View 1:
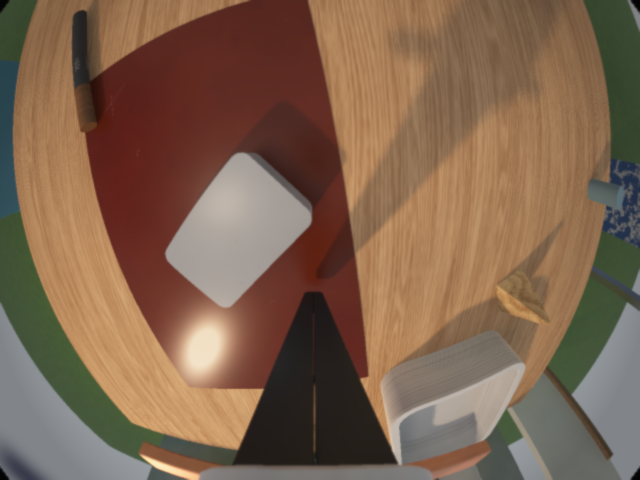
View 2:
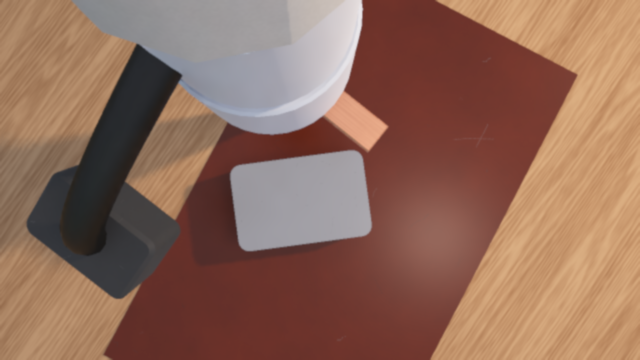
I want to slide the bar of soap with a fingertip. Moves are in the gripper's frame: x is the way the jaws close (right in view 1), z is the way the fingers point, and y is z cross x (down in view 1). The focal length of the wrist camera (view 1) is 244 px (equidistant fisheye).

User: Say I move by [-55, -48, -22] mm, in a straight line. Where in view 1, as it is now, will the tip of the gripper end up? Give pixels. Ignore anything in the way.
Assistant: [216, 239]

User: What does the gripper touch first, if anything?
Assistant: The bar of soap

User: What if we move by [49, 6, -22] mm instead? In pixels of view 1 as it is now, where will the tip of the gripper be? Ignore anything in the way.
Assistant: [388, 318]

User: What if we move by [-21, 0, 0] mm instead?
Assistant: [283, 293]

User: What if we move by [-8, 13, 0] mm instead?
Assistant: [303, 308]
